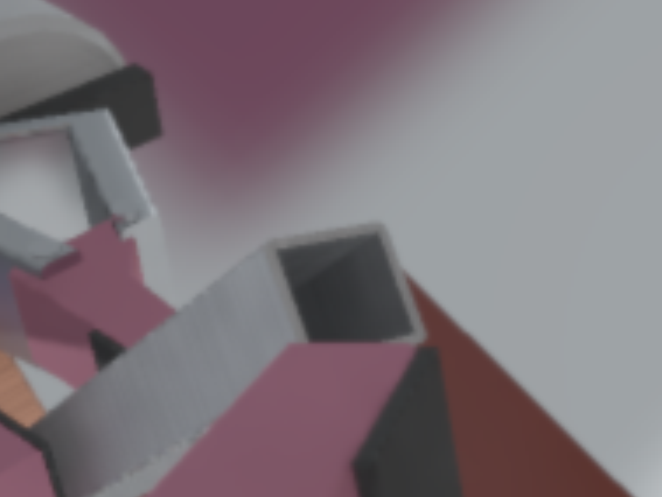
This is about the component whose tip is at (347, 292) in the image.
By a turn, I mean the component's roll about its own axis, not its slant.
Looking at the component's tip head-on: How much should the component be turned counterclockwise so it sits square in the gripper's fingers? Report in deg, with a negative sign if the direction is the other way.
18.5
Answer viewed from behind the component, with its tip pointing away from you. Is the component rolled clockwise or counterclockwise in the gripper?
Counterclockwise
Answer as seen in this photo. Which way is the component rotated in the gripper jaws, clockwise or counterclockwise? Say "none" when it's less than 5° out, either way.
Clockwise
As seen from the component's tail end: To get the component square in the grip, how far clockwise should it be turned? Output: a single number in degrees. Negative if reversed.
18.5
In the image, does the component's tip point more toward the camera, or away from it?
Toward
